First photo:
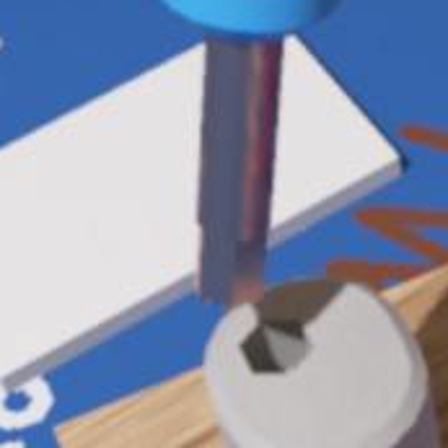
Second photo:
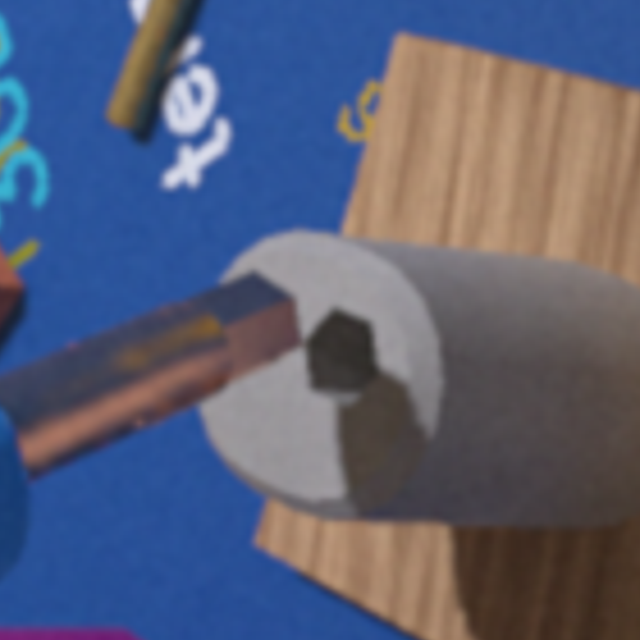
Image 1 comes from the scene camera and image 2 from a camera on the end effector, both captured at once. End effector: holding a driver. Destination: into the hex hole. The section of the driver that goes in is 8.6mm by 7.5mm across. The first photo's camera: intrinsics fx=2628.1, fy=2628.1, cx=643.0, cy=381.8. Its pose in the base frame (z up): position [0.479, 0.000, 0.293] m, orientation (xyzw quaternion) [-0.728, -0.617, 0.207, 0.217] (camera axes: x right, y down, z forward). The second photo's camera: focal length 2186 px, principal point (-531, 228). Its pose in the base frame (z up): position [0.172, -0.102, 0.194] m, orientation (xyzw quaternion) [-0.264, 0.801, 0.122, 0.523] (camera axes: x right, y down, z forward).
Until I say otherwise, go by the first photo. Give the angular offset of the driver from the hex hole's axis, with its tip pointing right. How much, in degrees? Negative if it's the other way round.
-15

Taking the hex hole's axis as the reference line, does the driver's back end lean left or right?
Right

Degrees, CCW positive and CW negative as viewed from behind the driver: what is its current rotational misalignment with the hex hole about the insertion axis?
-16°

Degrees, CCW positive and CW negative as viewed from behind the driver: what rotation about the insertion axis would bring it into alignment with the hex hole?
16°

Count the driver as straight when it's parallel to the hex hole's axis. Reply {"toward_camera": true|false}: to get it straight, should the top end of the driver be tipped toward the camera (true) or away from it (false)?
{"toward_camera": true}

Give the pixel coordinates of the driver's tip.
(228, 291)

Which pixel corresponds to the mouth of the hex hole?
(276, 346)

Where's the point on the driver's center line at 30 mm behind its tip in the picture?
(243, 66)

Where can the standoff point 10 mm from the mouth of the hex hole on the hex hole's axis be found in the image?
(263, 296)

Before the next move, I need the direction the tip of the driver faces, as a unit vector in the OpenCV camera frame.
[-0.15, 0.79, 0.59]

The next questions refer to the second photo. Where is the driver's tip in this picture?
(265, 316)

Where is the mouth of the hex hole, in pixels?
(340, 356)

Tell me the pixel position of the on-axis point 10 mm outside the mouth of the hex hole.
(255, 350)

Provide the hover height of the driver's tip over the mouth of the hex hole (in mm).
11 mm

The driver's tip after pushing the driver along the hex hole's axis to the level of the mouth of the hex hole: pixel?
(363, 324)

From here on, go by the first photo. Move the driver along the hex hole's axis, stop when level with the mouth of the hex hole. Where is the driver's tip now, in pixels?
(244, 348)

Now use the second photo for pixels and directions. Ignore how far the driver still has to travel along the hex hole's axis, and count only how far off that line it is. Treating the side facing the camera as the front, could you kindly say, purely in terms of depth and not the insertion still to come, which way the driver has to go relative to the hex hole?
Toward the back

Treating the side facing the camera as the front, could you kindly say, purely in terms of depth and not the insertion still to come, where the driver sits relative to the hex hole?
In front of it

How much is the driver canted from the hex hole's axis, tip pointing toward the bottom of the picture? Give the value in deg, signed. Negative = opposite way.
-20

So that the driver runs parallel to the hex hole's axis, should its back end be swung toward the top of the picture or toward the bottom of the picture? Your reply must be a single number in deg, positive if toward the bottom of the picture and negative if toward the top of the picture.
-20
